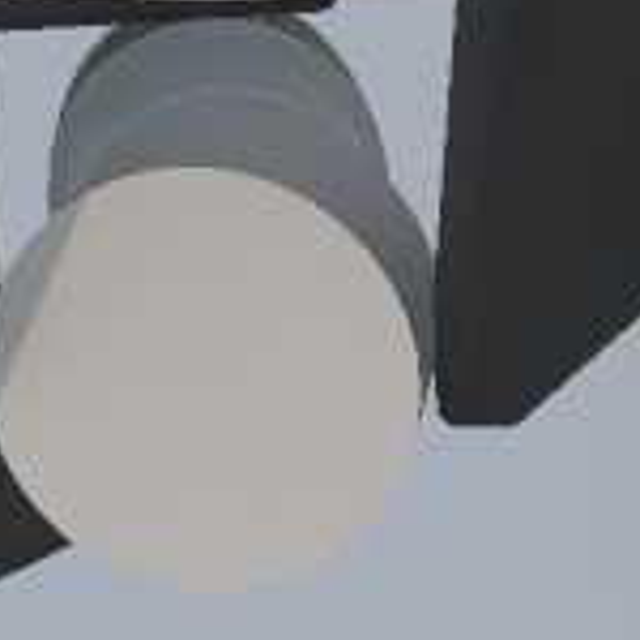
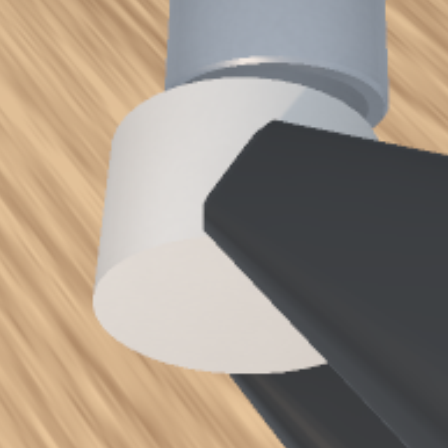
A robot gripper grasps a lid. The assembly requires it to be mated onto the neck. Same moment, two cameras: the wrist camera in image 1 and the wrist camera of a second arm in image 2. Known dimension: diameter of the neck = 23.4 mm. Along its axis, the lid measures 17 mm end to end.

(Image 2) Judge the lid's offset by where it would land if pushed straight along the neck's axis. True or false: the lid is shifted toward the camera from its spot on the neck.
False
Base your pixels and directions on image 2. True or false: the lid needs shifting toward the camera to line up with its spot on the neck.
True
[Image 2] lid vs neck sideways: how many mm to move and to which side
3.0 mm, right
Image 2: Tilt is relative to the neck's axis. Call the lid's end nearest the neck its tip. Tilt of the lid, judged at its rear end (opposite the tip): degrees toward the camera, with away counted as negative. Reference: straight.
11°
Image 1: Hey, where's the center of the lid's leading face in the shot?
(243, 309)
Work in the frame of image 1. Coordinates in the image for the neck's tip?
(225, 251)
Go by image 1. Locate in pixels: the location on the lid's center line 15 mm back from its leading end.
(204, 375)
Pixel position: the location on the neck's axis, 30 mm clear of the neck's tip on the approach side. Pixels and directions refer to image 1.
(240, 376)
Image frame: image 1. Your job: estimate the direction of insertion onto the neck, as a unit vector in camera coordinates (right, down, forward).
[-0.02, -0.30, 0.95]
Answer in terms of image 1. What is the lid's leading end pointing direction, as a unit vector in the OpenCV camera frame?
[0.17, -0.31, 0.94]
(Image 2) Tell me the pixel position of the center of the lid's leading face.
(246, 156)
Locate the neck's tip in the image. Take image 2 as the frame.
(276, 110)
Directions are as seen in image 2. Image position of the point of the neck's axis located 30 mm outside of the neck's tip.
(273, 412)
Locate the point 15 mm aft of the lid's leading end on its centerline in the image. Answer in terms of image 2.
(241, 290)
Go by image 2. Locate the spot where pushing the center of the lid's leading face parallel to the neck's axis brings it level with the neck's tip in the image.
(247, 113)
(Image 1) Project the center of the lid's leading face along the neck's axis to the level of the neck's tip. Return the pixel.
(240, 292)
